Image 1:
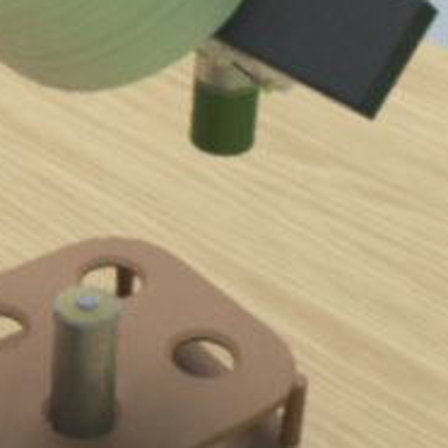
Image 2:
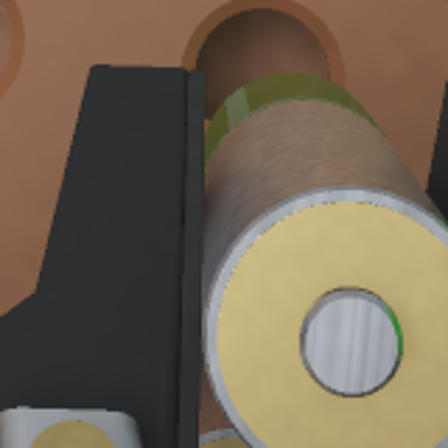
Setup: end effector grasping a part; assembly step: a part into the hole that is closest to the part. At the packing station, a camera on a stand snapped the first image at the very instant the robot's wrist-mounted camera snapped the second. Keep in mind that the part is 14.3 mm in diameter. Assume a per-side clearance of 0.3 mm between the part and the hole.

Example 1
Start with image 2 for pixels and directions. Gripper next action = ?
It's lined up and straight, so guide it straight in.
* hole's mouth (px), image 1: (203, 352)
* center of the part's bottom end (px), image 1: (221, 140)
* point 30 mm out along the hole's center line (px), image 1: (212, 246)
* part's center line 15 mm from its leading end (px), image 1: (227, 80)
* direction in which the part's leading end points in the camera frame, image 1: [-0.04, 0.90, 0.44]
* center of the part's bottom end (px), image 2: (292, 167)
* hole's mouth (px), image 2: (262, 78)
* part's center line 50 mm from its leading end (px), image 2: (349, 338)
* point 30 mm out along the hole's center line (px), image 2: (275, 116)
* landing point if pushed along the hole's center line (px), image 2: (262, 79)
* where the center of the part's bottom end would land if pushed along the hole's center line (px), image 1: (203, 352)
